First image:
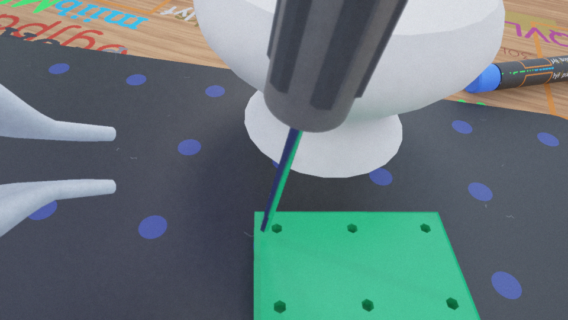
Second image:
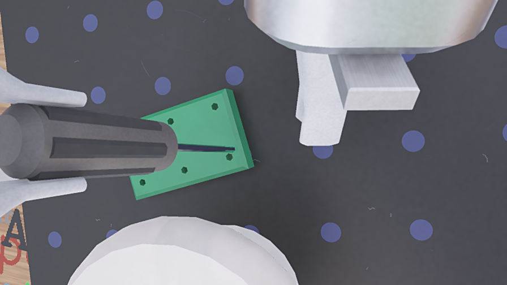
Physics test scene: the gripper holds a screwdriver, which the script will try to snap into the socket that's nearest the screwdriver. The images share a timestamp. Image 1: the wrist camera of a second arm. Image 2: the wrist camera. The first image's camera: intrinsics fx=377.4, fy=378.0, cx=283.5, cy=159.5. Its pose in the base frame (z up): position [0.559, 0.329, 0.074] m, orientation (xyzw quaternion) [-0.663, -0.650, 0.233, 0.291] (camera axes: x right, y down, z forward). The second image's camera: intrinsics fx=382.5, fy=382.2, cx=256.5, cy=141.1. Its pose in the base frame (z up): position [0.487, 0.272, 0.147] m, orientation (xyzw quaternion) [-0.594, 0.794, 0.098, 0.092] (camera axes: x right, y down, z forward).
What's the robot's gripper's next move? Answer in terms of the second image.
Swing the screwdriver's back end 7° down in the image and 7° toward the camera, pivoting on its tip. Twist it 4° counterclockwise, as seen from its back end. Shift the screwdriver 3 mm down in the image and 4 mm away from the camera. Then slide it straight in.
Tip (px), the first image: x=264, y=228
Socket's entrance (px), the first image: x=276, y=228
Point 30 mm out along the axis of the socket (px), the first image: x=282, y=167
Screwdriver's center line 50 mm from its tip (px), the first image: x=298, y=124
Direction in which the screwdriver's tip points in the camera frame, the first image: [-0.19, 0.59, 0.79]
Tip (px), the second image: x=232, y=149
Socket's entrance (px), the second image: x=229, y=157
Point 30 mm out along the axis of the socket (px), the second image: x=205, y=163
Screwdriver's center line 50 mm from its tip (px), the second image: x=170, y=146
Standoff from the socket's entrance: 4 mm
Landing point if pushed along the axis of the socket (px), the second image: x=235, y=148
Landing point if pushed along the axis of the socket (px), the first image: x=263, y=236
